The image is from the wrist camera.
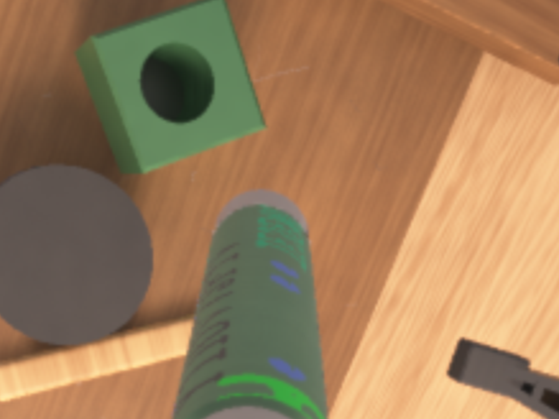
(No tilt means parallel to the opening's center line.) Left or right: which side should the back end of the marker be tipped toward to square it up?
Right
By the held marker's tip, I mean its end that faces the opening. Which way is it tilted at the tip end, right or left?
right
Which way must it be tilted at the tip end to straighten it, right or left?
left
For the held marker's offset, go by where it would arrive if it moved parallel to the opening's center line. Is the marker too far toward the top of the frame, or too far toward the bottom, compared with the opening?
Too far toward the bottom
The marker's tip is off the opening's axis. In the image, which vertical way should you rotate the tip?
Down
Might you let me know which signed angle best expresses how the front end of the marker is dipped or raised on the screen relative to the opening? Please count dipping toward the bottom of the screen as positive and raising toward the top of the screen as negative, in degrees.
-11°
